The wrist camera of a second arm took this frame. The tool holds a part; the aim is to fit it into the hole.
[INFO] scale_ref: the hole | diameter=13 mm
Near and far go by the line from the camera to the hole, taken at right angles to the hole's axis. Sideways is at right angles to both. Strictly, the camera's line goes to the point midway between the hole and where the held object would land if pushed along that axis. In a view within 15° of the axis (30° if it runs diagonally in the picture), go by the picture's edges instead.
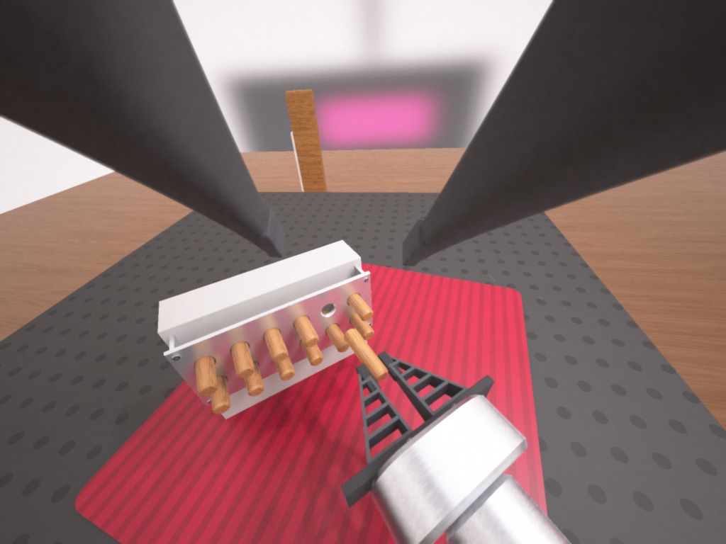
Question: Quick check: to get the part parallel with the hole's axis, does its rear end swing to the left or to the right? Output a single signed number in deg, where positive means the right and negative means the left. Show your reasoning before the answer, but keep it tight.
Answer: Tip at (349, 332)
30 mm back along its center line: (368, 358)
If it were straight, that would be at (367, 358)
The difference has a component of 1.0 px to the right
At about 1.29 px/mm, that's 1.0 / 1.29 = 0.8 mm
Its rear end leans asin(0.8 / 30) = 2° that way, so its tip points to the left
Final answer: -2
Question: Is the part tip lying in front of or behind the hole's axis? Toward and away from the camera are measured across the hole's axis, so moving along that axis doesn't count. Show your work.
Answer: Tip at (349, 332), hole at (328, 310)
Gap along the axis ≈ 29.0 mm
Pushed straight in, it lands at (335, 312)
Its miss has a component of 5.4 px away from the viewer
Scale that way ≈ 0.73 px/mm
Offset = 5.4 / 0.73 = 7.4 mm
Final answer: behind
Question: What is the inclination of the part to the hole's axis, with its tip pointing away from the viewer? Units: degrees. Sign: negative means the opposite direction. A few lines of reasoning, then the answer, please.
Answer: Tip at (349, 332)
30 mm back along its center line: (368, 358)
If it were straight, that would be at (367, 358)
The difference has a component of 0.9 px away from the viewer
At about 0.67 px/mm, that's 0.9 / 0.67 = 1.3 mm
Its rear end leans asin(1.3 / 30) = 2° that way, so its tip points toward the viewer
Final answer: -2
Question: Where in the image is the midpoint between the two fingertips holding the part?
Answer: (370, 360)
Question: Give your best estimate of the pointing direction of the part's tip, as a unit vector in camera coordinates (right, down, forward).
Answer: [-0.53, -0.52, 0.67]
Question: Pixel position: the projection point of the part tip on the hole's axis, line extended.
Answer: (342, 331)
